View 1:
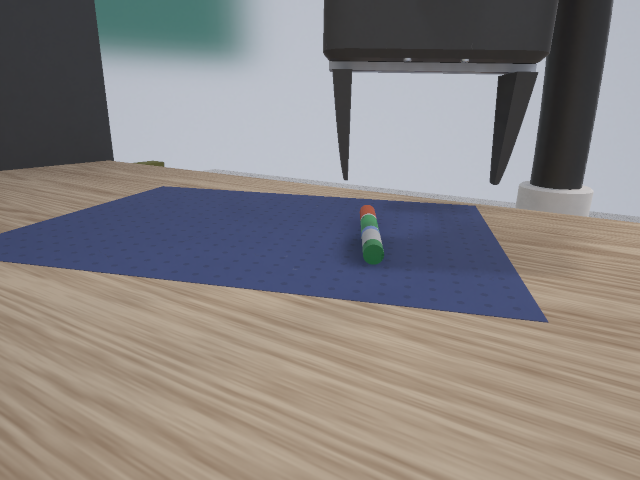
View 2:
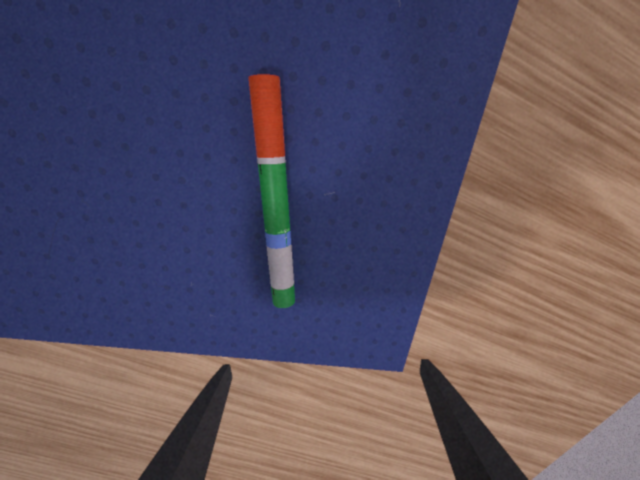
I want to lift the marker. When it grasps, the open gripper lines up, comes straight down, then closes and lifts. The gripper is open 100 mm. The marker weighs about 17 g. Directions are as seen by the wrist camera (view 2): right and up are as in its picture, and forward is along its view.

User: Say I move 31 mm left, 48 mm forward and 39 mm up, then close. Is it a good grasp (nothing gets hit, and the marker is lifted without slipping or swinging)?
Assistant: Yes.
